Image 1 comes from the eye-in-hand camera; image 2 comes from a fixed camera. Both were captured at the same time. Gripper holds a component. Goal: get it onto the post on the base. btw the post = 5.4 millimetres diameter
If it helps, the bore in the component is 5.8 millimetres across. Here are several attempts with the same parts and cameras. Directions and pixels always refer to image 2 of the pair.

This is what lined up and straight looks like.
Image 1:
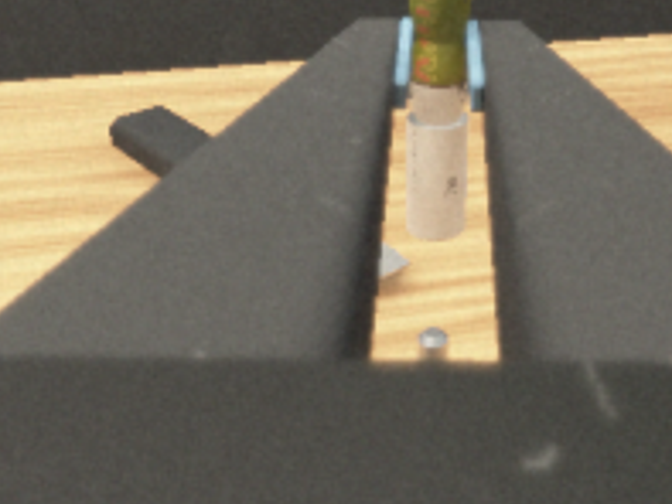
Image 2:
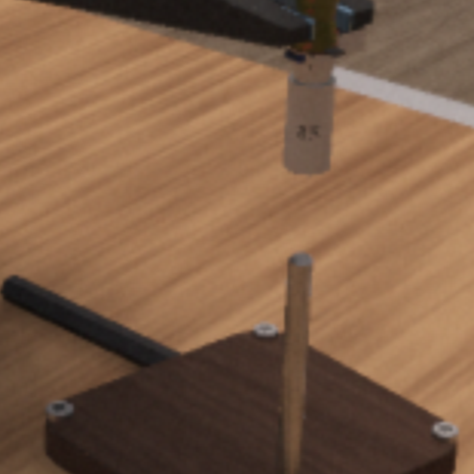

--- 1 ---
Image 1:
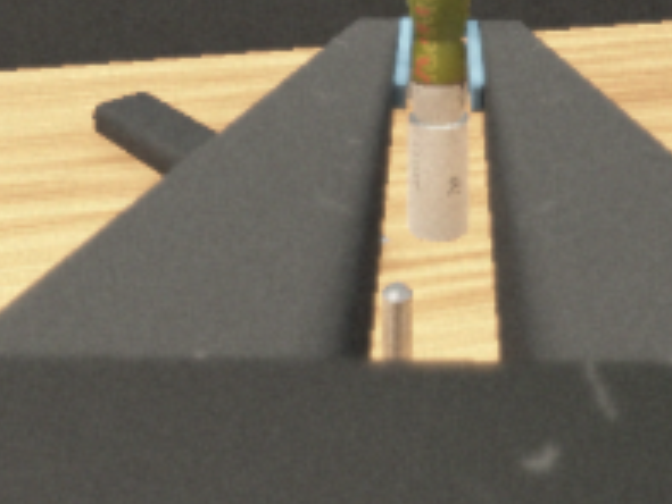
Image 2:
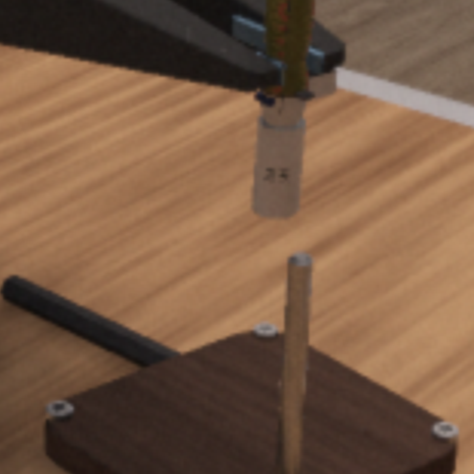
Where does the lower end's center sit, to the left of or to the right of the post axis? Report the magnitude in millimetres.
Left, 6.0 mm
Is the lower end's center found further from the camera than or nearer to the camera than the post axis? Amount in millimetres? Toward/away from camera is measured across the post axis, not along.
Nearer, 3.7 mm
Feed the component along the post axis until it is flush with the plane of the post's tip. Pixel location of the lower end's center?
(272, 261)

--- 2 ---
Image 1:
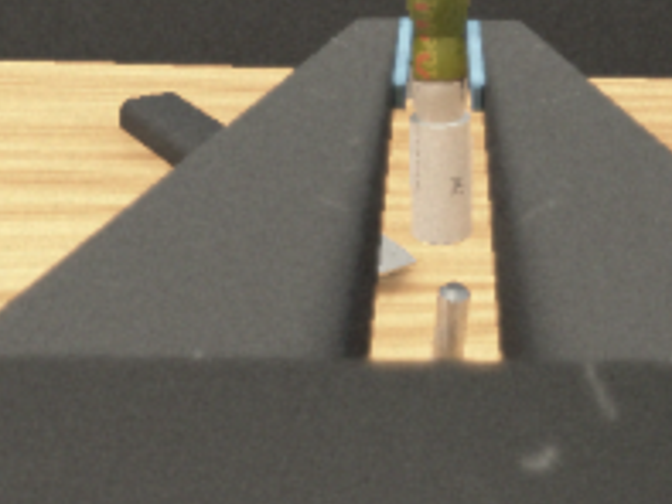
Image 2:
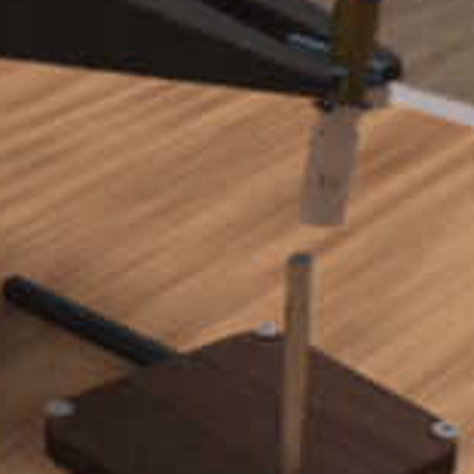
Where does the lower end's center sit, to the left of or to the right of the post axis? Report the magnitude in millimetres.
Right, 3.6 mm
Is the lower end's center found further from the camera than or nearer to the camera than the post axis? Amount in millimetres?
Further, 0.7 mm
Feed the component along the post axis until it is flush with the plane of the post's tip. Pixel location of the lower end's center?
(317, 254)
